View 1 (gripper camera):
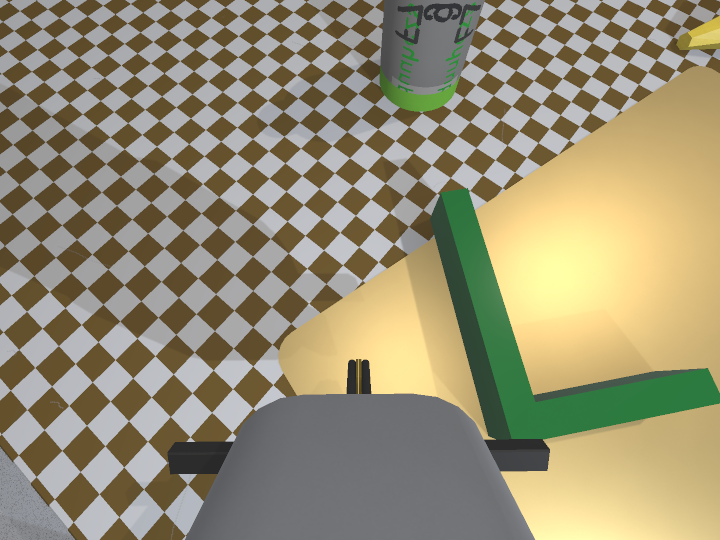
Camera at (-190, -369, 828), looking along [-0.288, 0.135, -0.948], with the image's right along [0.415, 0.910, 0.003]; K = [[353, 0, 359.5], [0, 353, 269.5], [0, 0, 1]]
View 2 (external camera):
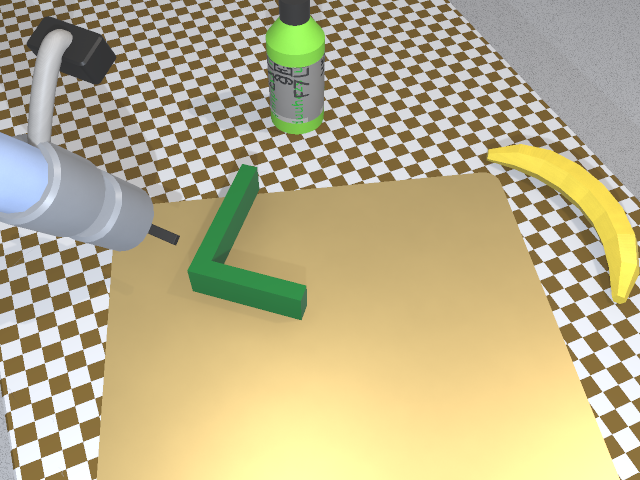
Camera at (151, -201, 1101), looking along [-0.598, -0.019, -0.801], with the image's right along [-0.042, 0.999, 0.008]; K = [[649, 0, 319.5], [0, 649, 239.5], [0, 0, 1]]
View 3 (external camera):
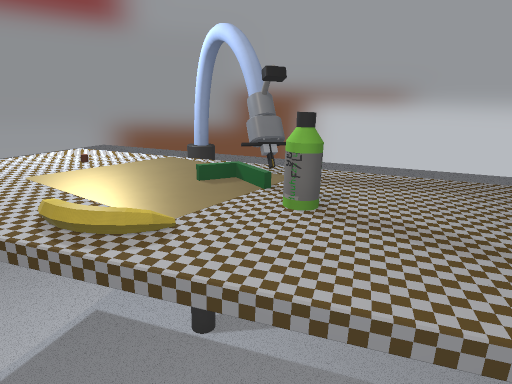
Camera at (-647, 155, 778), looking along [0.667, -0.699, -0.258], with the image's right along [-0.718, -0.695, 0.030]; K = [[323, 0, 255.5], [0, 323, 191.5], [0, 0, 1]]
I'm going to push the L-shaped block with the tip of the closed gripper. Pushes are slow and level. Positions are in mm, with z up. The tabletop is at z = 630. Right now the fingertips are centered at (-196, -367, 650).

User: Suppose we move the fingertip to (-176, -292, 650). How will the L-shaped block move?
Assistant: It slides along with almost no turn.

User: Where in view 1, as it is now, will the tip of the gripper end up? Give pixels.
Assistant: (512, 346)
